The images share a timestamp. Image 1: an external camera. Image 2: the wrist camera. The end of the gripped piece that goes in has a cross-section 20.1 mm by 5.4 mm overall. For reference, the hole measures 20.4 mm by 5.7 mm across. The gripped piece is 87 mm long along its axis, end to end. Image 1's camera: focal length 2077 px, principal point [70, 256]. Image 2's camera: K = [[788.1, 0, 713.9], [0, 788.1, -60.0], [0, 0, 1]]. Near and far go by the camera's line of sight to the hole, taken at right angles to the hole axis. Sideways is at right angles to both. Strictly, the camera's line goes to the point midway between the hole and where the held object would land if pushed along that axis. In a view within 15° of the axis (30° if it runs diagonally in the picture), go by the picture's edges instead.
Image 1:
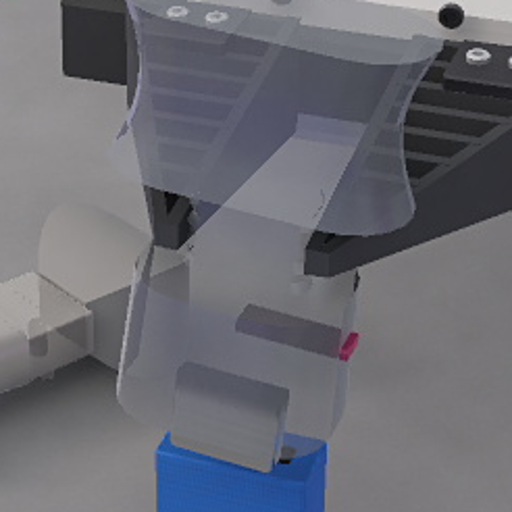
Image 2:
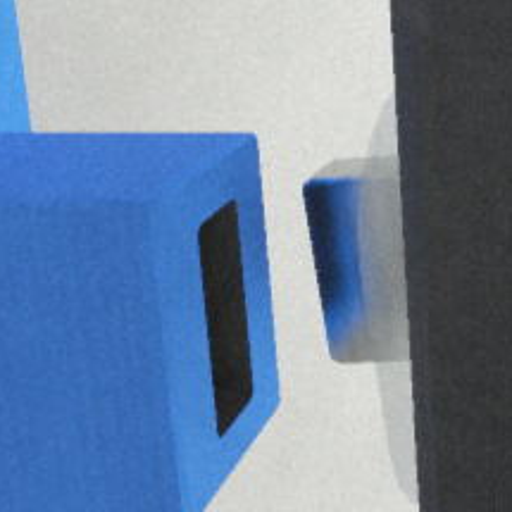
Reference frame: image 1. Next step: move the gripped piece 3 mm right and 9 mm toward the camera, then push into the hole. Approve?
No. That move goes the wrong way. Tilt the gripped piece's tail end 5.5° left, pivoting on its leading end. Shift the gripped piece 3 mm right and 9 mm away from the camera. Then slide it straight in.
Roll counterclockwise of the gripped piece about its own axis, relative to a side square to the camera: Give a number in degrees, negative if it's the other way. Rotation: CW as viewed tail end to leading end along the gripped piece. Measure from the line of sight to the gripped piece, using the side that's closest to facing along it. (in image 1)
-15.0
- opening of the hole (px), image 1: [241, 445]
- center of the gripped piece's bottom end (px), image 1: [224, 452]
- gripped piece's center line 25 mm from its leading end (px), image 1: [239, 336]
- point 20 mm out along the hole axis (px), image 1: [242, 356]
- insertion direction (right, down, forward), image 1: [0.03, 0.86, 0.51]
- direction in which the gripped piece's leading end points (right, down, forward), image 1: [-0.07, 0.87, 0.50]
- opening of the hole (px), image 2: [227, 317]
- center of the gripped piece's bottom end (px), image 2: [329, 261]
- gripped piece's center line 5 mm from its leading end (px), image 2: [377, 258]
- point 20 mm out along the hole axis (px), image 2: [451, 315]
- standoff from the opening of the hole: 5 mm
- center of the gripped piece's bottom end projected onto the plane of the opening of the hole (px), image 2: [282, 261]
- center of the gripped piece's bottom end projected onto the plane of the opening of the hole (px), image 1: [223, 473]
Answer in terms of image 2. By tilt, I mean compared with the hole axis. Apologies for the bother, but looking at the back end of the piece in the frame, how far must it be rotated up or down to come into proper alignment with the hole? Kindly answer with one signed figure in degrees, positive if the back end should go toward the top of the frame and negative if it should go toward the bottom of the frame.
-2.6°
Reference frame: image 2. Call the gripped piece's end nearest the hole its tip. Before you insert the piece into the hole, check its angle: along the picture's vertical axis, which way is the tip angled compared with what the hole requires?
Down
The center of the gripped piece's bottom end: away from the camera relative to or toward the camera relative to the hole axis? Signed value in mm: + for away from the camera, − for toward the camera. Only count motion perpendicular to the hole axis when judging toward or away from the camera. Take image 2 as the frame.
8
